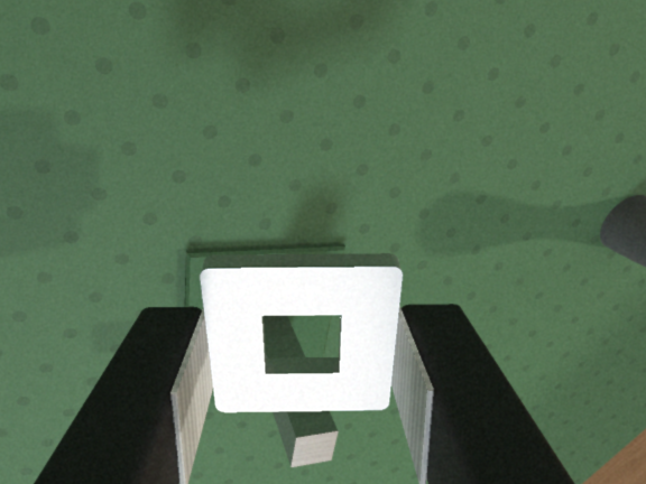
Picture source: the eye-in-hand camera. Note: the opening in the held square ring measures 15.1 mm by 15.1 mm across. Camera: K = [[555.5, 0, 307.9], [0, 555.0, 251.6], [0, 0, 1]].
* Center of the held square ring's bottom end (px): (301, 329)
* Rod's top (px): (314, 449)
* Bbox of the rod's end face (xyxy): [290, 431, 338, 467]
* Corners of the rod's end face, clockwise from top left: (296, 438), (338, 431), (331, 460), (290, 467)
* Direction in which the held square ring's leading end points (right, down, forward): [-0.02, -0.53, 0.85]
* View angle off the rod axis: 55 degrees
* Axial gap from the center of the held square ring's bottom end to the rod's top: 8.3 mm
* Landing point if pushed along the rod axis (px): (290, 304)
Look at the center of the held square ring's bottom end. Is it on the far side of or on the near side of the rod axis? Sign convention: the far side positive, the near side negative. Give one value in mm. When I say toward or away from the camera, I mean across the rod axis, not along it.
-50.2
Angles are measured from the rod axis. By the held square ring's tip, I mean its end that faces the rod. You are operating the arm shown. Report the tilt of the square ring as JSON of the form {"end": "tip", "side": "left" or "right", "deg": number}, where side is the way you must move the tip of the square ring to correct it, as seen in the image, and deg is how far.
{"end": "tip", "side": "left", "deg": 16}
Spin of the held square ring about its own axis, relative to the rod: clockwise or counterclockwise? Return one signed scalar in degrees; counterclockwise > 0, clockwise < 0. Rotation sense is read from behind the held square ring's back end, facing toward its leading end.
8
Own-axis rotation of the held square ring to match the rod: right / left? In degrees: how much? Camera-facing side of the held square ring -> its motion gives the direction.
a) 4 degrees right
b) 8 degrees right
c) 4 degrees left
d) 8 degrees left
b
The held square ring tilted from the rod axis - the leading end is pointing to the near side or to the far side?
Far side
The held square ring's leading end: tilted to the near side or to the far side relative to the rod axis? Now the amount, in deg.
6 degrees to the far side
